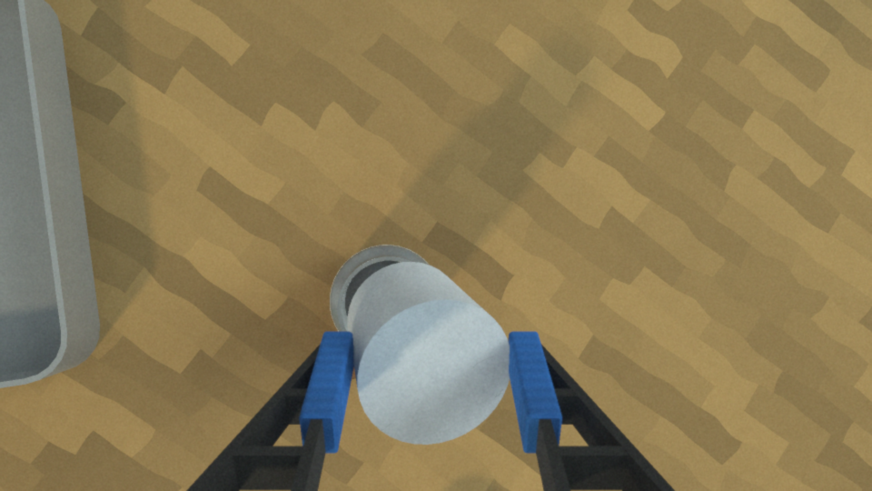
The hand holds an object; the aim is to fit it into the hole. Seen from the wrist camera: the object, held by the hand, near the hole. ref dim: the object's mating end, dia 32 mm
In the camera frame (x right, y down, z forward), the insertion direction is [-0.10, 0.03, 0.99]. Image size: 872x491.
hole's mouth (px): (389, 308)
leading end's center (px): (405, 317)
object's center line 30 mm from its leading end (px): (435, 372)
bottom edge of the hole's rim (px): (389, 356)
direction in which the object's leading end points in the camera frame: [-0.25, -0.28, 0.93]
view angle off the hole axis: 5 degrees
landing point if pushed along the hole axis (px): (396, 303)
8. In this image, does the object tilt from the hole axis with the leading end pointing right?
no
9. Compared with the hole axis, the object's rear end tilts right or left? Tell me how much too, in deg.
right, 9 degrees
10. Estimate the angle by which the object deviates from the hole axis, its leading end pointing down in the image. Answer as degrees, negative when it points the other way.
-18
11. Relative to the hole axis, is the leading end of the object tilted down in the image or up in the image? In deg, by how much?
up, 18 degrees
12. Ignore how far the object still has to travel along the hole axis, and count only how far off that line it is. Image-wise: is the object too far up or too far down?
Too far up
